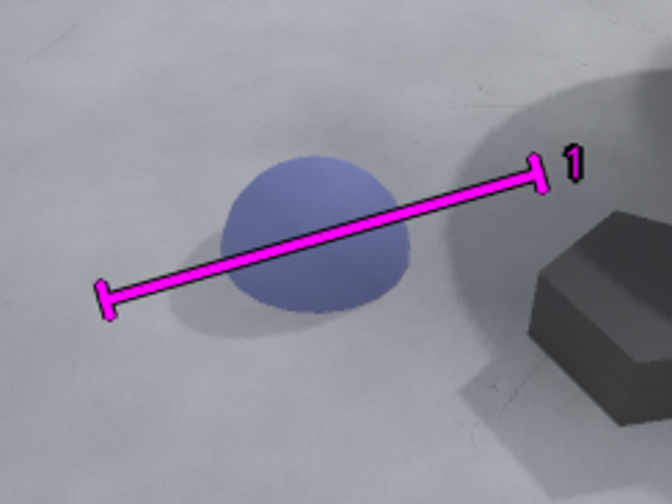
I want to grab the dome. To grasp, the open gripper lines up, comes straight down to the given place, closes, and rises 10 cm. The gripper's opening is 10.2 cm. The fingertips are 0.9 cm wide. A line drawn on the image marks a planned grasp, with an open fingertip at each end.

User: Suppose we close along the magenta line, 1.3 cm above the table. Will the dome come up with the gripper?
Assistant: No
